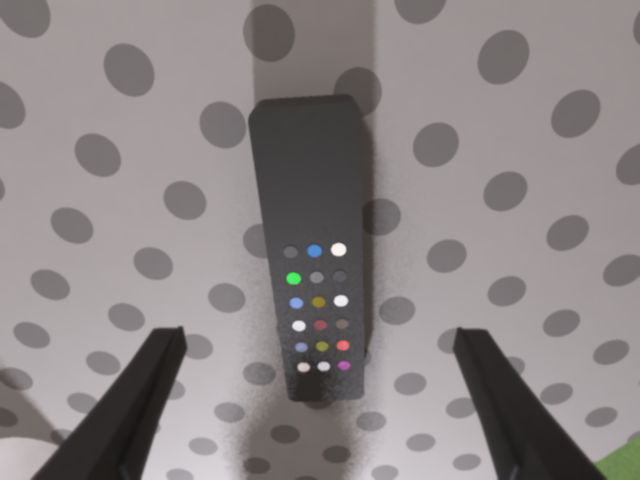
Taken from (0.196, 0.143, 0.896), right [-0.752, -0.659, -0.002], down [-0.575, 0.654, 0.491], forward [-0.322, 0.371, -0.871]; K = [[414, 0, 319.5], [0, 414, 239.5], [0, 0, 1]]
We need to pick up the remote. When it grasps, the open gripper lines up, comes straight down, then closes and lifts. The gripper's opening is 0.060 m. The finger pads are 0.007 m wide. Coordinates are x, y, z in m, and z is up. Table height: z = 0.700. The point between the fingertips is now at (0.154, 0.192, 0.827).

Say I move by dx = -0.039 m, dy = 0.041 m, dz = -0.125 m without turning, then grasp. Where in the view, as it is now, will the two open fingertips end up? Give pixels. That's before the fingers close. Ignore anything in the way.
(271, 257) and (379, 257)

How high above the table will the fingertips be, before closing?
0.001 m

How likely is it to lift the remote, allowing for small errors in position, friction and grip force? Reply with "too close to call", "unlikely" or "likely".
too close to call
